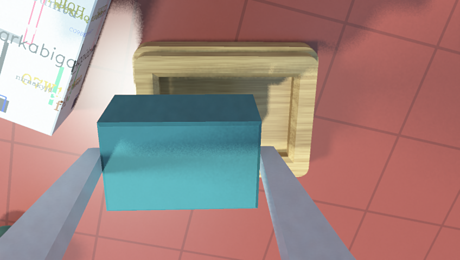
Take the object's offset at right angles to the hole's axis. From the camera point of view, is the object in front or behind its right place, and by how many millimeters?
In front, 1 mm
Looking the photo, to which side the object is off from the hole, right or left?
Left
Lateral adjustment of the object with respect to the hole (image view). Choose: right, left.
Right
